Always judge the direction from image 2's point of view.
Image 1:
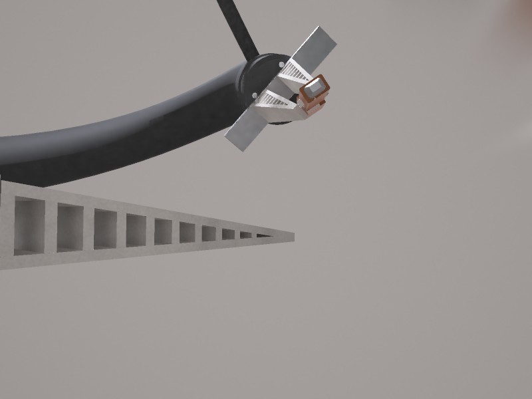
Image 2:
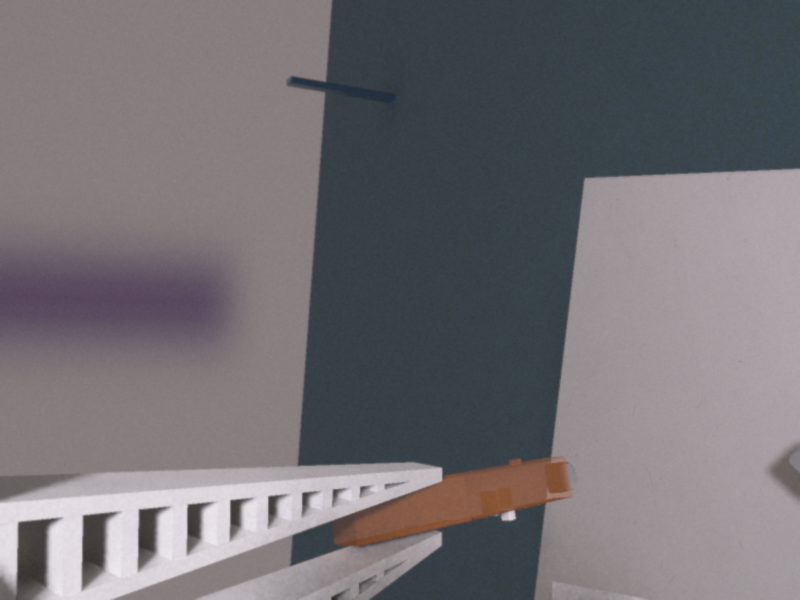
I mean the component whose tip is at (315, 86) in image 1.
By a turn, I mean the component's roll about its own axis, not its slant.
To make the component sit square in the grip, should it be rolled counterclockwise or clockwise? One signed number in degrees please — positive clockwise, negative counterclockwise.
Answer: 14
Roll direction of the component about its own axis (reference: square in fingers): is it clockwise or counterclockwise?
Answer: counterclockwise
